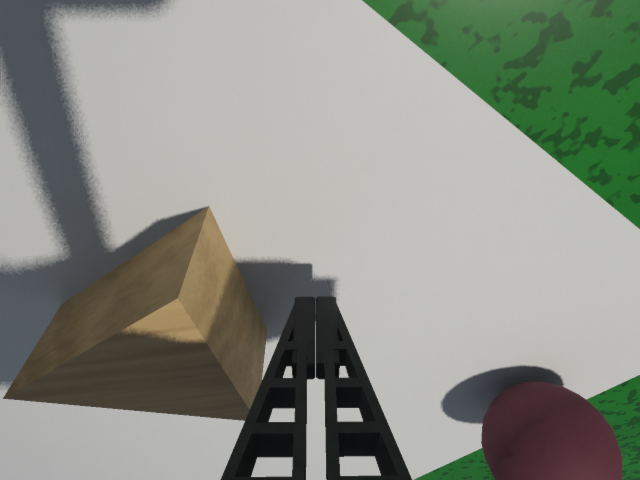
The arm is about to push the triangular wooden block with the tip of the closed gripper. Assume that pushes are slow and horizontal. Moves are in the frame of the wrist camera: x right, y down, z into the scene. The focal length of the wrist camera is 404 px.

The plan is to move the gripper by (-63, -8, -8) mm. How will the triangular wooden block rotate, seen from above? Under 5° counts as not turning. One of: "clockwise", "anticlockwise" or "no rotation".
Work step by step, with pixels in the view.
The push goes from (315, 303) to (121, 283).
In the view, it goes mostly left.
The center of mass is at (164, 328).
The push's line passes above the center of mass.
Pushing left, above the center of mass, turns it counterclockwise.
Answer: anticlockwise

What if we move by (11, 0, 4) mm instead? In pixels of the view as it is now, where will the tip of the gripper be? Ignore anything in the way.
(345, 302)

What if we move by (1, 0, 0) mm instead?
(318, 303)
